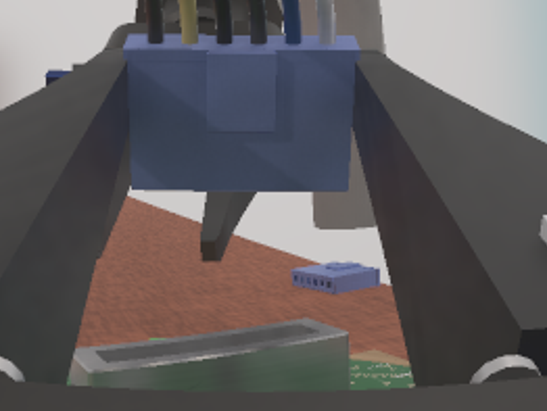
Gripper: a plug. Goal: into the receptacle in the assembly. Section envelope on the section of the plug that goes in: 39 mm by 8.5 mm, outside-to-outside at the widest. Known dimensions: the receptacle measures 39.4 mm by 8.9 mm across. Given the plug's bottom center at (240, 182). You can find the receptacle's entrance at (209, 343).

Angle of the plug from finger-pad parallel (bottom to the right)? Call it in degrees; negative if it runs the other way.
0
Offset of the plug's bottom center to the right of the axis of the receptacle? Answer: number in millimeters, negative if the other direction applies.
7.1
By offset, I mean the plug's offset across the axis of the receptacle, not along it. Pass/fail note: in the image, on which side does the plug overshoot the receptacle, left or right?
Right
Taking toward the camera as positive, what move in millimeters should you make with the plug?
8.7 mm
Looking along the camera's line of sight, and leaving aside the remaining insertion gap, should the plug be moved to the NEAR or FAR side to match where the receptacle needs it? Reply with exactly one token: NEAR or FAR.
NEAR
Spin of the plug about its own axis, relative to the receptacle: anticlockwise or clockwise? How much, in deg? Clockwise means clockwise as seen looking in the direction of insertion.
23° clockwise
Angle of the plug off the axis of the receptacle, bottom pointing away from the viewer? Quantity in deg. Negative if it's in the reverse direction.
23
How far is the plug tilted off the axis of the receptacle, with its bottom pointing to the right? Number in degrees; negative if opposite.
-3
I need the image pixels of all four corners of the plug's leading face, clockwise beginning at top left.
(136, 171), (343, 172), (348, 192), (131, 190)
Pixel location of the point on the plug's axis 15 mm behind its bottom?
(240, 106)
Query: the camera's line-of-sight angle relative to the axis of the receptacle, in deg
76
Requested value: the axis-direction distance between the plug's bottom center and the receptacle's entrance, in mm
28.2
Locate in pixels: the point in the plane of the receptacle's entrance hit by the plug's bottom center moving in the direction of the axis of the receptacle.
(248, 330)
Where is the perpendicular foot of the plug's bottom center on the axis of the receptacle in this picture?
(200, 187)
